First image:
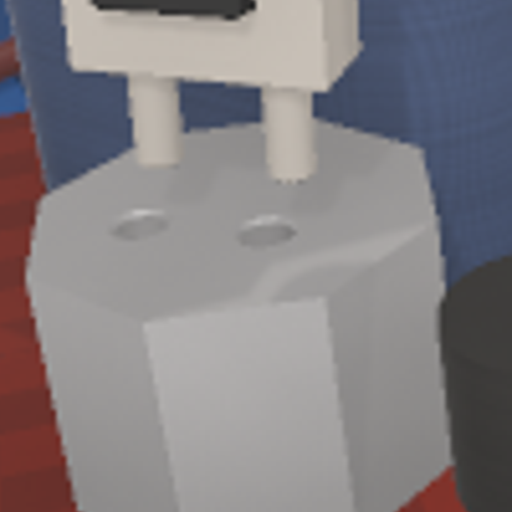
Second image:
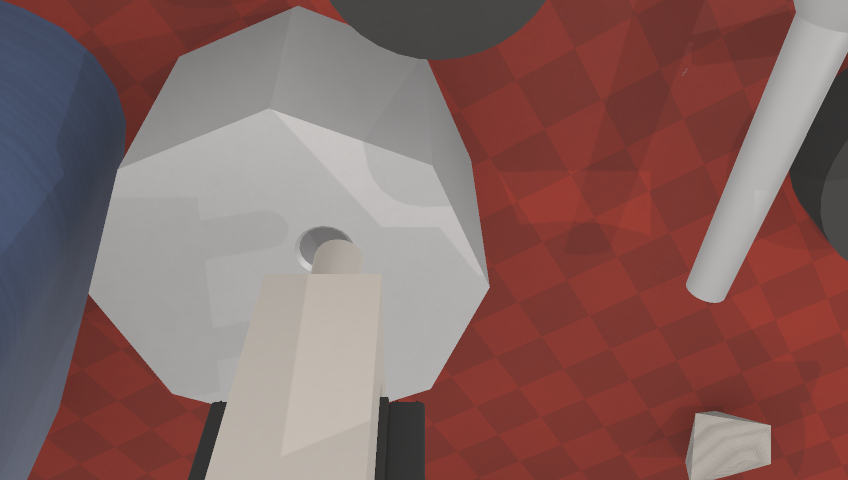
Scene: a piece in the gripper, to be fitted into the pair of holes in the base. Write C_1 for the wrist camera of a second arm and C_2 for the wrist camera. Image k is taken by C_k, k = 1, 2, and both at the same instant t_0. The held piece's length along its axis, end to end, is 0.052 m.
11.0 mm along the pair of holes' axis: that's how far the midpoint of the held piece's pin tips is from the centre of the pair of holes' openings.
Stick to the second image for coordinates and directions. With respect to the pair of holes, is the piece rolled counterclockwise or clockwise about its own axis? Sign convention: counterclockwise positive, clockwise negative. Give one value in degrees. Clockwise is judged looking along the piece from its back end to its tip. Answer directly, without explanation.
0
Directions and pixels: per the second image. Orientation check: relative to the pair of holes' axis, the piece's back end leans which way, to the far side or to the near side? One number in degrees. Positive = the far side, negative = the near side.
-3
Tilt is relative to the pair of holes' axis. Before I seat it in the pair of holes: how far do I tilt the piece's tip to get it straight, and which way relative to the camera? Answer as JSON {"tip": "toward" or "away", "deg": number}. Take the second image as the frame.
{"tip": "toward", "deg": 3}
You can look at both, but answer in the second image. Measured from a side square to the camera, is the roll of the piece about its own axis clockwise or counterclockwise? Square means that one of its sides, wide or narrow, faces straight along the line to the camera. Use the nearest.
counterclockwise
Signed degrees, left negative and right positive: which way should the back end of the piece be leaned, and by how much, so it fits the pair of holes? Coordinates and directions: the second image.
+2°
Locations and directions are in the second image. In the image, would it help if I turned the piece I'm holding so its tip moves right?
No
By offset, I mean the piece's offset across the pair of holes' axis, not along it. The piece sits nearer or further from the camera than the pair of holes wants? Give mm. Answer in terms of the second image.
Nearer, 7 mm.
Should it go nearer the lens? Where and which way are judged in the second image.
No
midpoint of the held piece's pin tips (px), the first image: (226, 167)
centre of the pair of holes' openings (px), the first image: (202, 227)
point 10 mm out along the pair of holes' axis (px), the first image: (190, 161)
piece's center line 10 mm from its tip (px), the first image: (219, 97)
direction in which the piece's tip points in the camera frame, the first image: [0.03, 0.90, 0.43]
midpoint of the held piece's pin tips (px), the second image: (343, 315)
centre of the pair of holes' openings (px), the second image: (329, 301)
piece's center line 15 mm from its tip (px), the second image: (332, 392)
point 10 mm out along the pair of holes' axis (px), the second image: (324, 346)
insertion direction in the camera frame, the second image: [-0.03, -0.57, 0.82]
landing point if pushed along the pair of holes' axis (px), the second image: (347, 265)
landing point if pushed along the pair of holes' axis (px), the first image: (238, 241)
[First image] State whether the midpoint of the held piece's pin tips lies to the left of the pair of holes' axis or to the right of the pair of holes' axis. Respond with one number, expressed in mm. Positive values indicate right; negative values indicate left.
4
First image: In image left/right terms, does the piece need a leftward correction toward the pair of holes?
Yes
